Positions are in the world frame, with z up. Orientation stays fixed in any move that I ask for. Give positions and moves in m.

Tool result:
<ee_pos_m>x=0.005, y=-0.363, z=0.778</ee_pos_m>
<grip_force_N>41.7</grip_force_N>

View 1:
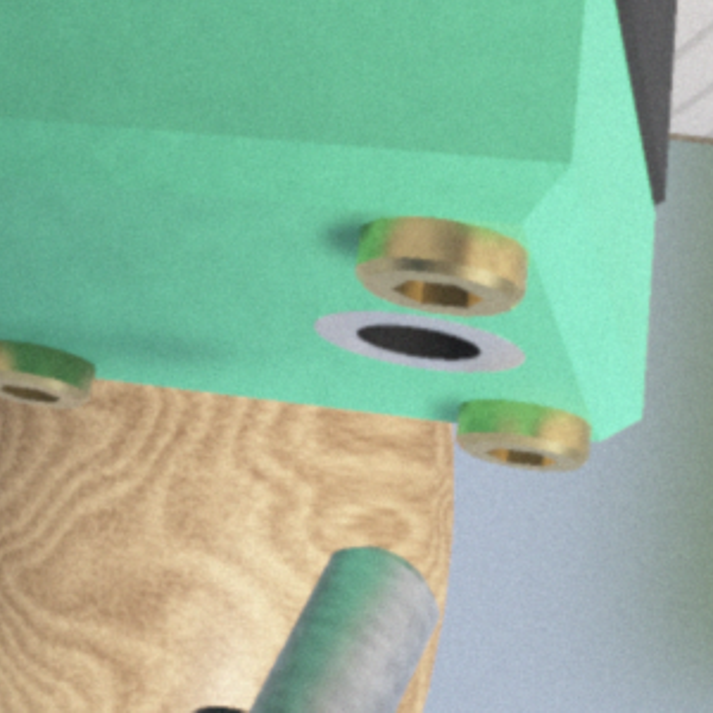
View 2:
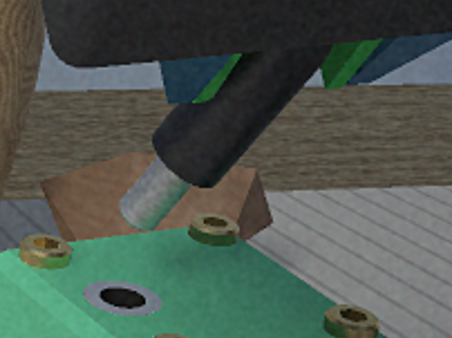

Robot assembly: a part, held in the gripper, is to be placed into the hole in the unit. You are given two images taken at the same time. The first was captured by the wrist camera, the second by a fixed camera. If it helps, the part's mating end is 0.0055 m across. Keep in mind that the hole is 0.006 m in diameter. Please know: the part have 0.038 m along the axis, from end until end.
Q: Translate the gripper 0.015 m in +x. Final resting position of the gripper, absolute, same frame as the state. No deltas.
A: x=0.020, y=-0.363, z=0.778
